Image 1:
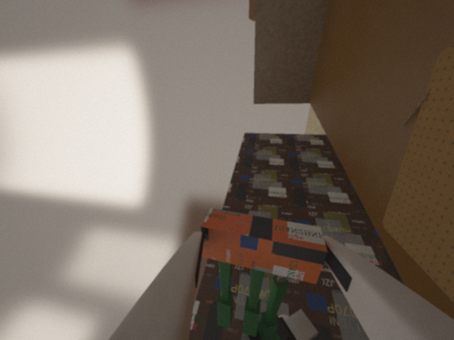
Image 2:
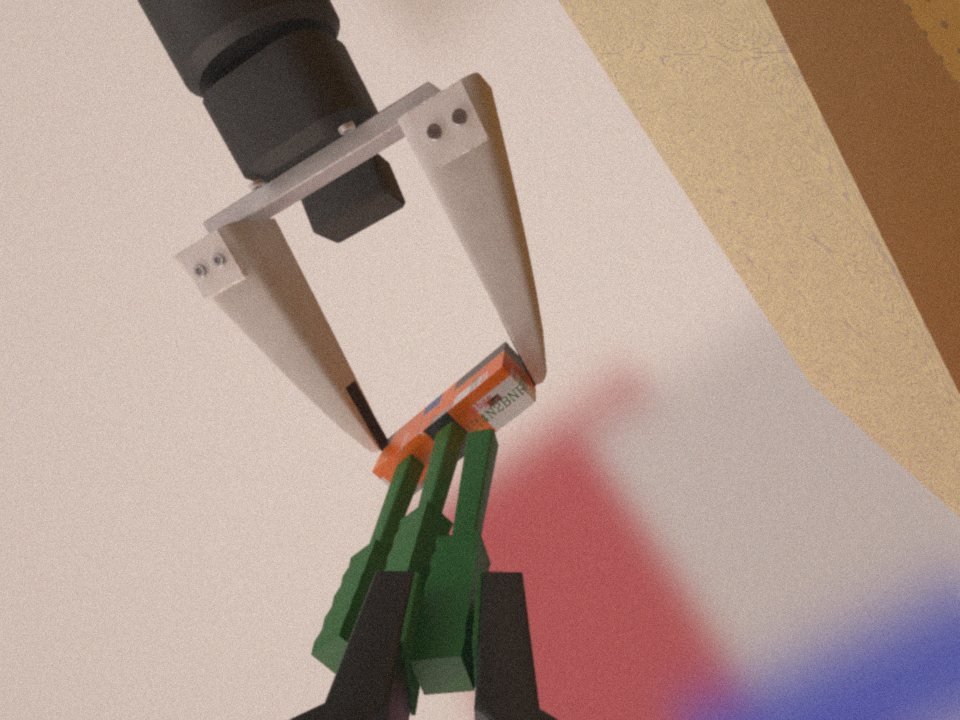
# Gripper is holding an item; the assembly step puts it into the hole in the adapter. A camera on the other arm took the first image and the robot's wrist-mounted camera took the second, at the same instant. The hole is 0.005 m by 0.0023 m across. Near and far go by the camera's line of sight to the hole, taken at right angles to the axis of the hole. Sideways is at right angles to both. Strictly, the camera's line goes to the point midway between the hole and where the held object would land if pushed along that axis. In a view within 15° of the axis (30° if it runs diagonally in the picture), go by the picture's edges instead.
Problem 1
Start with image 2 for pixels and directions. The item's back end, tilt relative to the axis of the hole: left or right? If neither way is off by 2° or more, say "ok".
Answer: ok
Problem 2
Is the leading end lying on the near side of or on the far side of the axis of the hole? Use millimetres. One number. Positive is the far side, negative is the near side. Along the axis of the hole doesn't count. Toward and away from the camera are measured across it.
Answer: +4.9
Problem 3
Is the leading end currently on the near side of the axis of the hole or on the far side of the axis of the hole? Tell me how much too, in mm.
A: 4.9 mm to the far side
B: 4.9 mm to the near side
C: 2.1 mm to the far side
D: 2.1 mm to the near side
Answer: A
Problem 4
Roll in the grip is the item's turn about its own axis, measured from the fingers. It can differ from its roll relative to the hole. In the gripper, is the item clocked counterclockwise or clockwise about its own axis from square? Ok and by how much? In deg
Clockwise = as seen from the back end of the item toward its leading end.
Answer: Counterclockwise, 12°
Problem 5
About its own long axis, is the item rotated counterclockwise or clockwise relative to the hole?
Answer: Clockwise
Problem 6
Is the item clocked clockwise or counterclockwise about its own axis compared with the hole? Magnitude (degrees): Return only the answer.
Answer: Clockwise, 28°
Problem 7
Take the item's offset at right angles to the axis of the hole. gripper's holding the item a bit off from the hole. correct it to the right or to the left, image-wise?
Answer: to the right
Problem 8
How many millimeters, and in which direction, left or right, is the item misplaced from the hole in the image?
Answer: 1.4 mm, left
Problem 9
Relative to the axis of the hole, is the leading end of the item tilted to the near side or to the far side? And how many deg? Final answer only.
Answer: Near side, 3°
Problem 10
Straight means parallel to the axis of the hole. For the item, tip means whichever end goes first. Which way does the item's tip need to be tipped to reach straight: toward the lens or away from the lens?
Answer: Away from the lens, by 3°.
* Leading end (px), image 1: [282, 275]
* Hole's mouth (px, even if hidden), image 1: [294, 267]
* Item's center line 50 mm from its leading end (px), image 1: [269, 318]
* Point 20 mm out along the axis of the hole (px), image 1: [288, 289]
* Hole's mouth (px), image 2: [494, 400]
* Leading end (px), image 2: [484, 431]
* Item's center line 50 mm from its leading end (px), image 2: [463, 551]
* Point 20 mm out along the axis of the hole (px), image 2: [489, 431]
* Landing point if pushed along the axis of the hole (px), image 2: [487, 413]
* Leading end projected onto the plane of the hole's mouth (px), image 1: [285, 262]
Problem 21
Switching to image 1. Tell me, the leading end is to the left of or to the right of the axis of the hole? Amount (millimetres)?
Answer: Left, 5.0 mm
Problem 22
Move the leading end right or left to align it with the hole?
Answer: Right
